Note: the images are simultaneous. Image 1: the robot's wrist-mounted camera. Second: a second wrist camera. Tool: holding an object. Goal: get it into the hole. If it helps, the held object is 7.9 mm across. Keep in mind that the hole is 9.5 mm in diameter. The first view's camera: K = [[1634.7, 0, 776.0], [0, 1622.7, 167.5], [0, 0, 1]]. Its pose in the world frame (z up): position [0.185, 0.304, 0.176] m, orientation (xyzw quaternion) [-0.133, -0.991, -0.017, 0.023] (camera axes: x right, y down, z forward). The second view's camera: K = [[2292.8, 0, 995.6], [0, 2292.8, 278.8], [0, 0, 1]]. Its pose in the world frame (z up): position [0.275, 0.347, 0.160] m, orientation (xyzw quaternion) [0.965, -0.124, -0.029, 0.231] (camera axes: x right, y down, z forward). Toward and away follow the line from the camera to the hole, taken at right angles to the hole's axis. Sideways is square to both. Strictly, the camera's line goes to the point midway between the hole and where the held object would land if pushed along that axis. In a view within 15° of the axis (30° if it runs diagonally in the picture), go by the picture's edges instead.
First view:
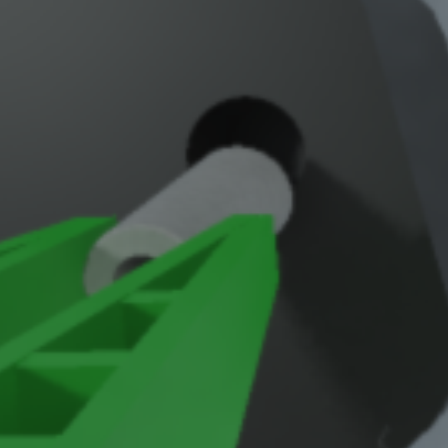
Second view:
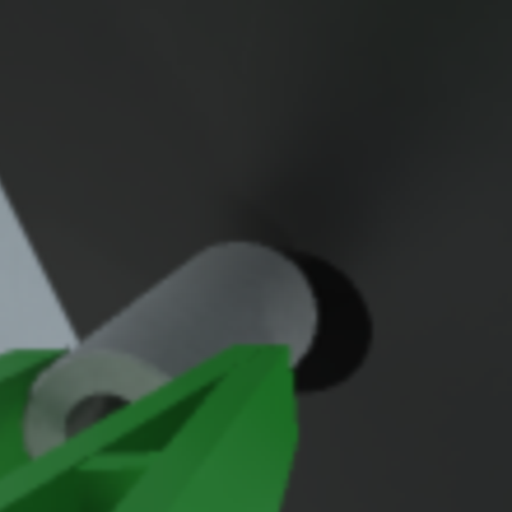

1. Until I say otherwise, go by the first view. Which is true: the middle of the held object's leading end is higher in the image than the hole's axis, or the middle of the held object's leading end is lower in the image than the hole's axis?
Lower
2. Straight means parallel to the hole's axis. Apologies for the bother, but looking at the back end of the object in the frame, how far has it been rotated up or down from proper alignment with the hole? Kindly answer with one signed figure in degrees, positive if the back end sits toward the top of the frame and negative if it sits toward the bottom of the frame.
-12.4°
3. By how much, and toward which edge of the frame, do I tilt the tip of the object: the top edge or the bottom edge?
12.4° toward the bottom edge
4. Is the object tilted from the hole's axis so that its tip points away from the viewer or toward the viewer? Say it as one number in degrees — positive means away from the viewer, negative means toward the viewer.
-2.8
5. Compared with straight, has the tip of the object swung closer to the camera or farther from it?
closer
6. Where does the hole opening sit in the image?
(246, 154)
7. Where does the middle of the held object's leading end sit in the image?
(240, 196)
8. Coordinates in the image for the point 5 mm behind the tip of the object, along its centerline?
(221, 213)
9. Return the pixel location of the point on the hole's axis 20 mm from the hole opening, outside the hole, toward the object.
(165, 160)
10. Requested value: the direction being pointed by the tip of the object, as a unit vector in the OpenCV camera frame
[-0.03, -0.25, 0.97]
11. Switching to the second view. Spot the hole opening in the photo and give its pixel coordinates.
(289, 322)
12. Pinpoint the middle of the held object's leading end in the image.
(243, 311)
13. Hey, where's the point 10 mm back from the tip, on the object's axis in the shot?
(186, 362)
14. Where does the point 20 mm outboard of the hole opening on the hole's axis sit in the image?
(180, 510)
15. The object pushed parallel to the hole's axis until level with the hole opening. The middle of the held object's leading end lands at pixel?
(268, 272)
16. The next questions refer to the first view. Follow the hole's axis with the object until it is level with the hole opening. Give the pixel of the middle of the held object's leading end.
(256, 193)
